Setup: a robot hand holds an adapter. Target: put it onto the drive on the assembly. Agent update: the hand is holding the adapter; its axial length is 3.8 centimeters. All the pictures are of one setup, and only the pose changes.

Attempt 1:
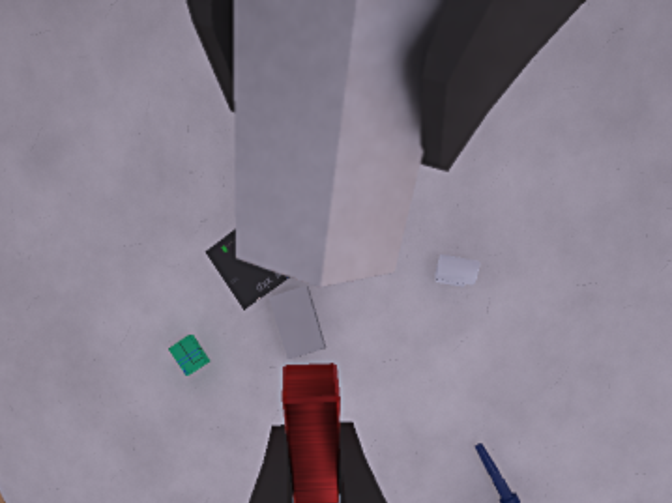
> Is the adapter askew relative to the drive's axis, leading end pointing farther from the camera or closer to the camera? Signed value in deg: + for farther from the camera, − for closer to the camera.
-5

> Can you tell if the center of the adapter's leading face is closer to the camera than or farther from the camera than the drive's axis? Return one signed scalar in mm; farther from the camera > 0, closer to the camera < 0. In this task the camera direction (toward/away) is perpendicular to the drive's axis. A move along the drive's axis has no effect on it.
1.5

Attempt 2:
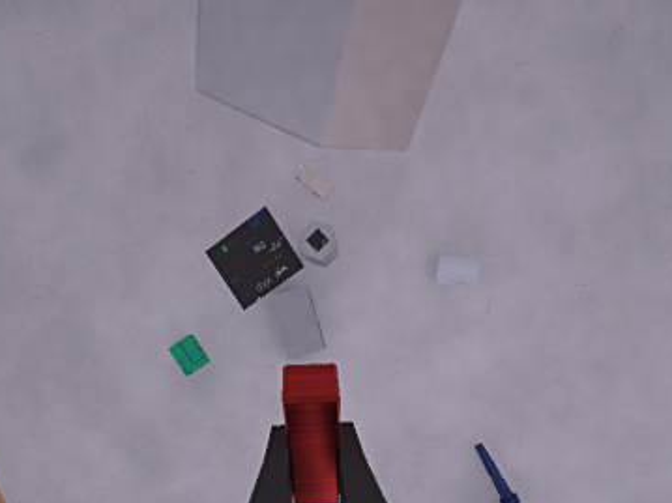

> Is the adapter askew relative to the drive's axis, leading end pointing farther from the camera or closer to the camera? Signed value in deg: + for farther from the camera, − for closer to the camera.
-1

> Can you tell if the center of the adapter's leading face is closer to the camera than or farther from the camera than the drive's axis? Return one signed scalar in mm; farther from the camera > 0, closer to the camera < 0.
-5.5

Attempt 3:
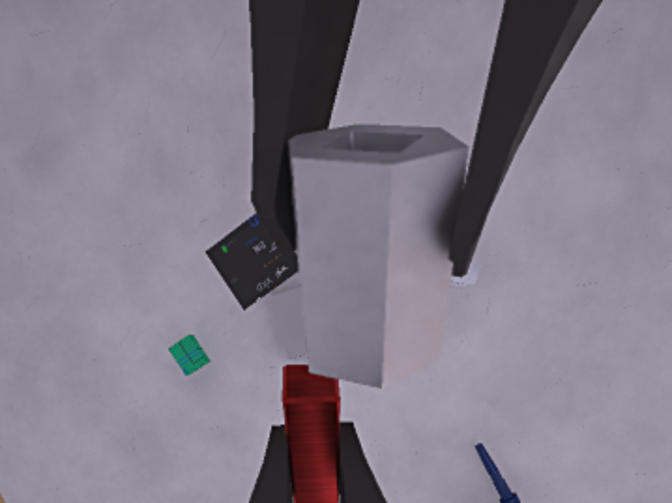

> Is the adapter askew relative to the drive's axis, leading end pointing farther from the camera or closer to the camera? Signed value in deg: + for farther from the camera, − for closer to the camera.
-7

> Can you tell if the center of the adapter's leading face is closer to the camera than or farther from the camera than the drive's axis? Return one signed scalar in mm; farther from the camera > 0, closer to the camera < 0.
1.8
